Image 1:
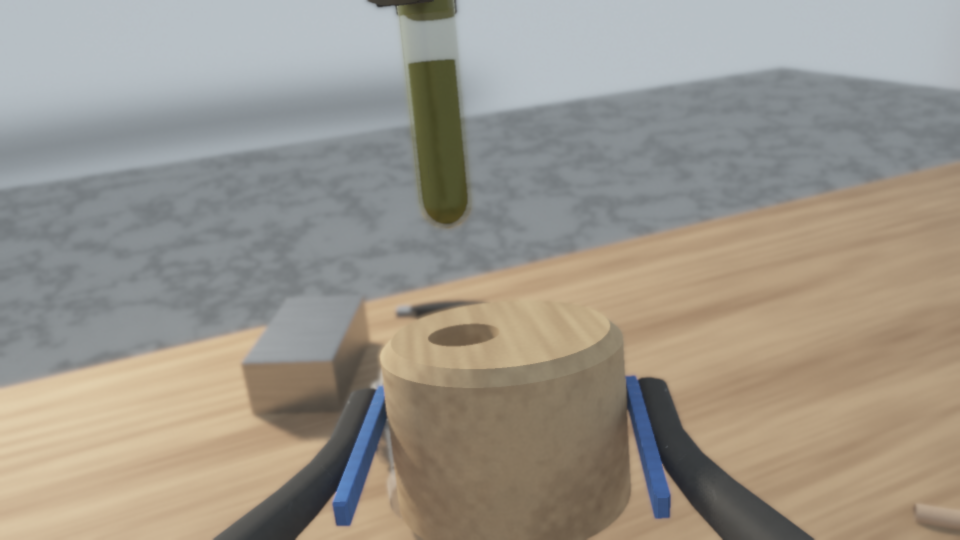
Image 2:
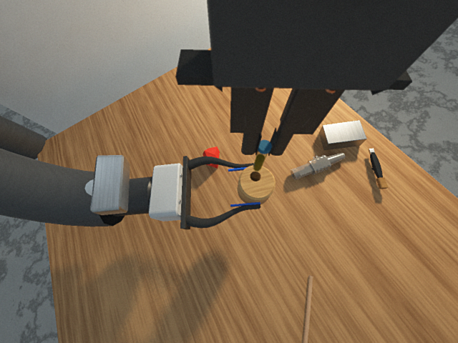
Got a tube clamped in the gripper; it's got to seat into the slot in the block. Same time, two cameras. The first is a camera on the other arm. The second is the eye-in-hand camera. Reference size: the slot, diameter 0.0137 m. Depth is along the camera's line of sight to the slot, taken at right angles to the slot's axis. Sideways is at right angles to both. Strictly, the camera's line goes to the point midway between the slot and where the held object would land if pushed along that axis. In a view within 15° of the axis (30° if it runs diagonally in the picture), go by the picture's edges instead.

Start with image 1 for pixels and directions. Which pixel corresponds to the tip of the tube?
[448, 228]
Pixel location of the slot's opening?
[463, 334]
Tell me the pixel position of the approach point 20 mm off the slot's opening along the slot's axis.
[453, 230]
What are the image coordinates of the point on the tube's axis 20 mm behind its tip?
[437, 116]
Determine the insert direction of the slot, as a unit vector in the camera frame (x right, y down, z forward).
[0.09, 0.97, 0.22]
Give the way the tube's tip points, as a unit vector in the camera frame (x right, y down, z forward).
[0.09, 0.97, 0.22]
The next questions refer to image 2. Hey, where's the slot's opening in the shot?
[255, 176]
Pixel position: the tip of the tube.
[256, 169]
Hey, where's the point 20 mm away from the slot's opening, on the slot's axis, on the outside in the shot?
[257, 169]
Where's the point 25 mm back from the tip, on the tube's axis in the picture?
[260, 159]
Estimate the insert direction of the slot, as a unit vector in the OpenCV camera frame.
[-0.01, 0.41, 0.91]
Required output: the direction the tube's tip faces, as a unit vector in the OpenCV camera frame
[-0.01, 0.41, 0.91]
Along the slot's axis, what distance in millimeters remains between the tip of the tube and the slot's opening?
20.8 mm
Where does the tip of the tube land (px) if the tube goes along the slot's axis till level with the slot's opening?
[254, 175]
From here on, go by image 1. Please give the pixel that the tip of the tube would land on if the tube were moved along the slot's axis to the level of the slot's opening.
[459, 337]
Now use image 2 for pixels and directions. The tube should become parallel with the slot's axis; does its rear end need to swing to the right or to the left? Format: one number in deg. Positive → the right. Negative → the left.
0
